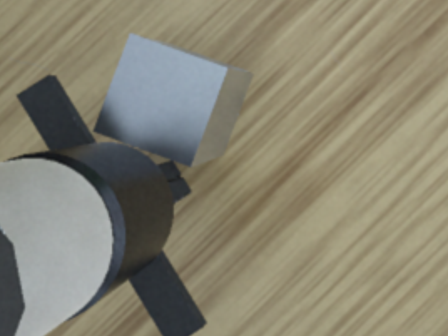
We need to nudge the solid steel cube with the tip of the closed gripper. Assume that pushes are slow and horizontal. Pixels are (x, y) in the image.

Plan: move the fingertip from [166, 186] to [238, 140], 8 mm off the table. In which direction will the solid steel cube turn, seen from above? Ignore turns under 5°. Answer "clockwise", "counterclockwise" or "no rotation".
counterclockwise

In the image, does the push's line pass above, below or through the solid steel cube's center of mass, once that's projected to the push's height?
Below it

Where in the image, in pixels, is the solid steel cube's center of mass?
[181, 99]

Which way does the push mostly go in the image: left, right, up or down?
right
